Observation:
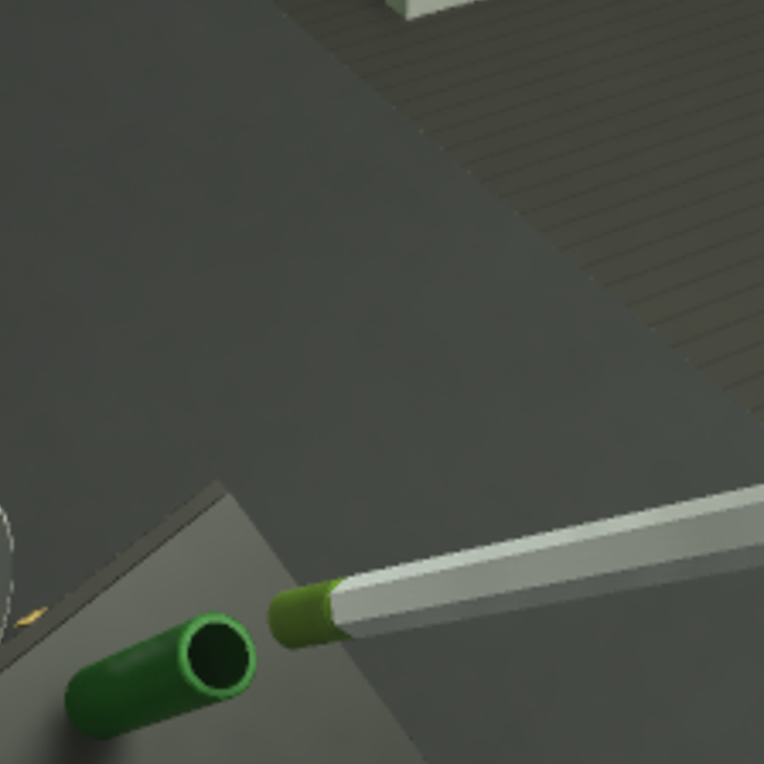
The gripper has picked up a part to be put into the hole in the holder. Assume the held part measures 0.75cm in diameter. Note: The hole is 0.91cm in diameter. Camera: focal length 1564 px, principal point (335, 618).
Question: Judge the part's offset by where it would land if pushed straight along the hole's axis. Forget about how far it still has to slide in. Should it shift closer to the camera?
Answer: Yes

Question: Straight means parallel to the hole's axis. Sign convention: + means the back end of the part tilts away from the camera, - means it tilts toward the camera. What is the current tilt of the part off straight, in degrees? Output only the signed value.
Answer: +9

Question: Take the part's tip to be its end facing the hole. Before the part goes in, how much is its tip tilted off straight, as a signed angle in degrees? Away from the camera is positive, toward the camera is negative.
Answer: -9°

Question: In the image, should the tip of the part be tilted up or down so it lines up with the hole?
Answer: down

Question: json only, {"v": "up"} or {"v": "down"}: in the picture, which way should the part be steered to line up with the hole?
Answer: {"v": "down"}

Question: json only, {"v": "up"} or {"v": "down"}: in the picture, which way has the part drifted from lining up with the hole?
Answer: {"v": "up"}
